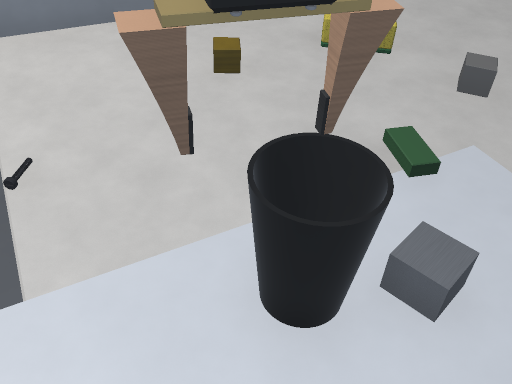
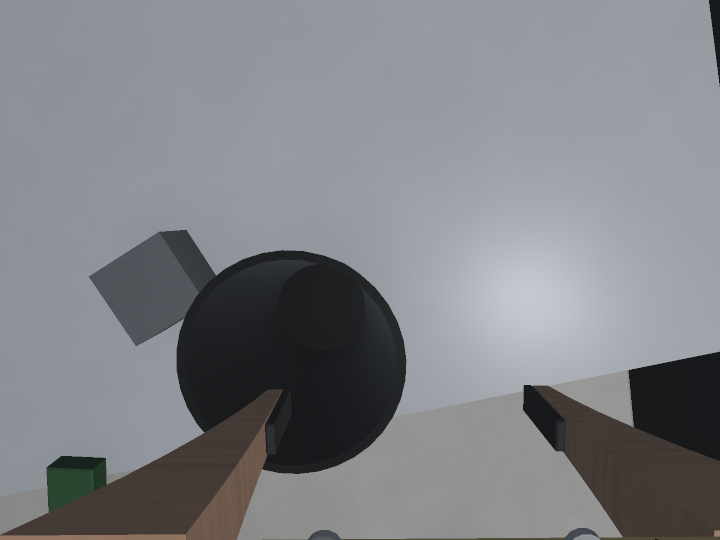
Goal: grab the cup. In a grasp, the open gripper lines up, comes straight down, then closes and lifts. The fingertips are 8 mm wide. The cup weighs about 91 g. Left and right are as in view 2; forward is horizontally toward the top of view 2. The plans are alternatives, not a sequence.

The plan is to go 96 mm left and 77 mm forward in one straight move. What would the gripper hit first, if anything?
Nothing

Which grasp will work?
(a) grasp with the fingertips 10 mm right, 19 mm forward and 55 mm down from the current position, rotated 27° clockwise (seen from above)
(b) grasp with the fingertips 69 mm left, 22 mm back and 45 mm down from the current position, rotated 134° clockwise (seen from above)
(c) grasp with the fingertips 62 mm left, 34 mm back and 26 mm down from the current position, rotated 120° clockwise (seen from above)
(b)

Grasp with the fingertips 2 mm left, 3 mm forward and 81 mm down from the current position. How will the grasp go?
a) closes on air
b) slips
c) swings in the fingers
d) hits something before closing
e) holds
e

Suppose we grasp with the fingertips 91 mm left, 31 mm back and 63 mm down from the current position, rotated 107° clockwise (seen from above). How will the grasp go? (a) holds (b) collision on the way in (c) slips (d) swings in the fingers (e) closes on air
b
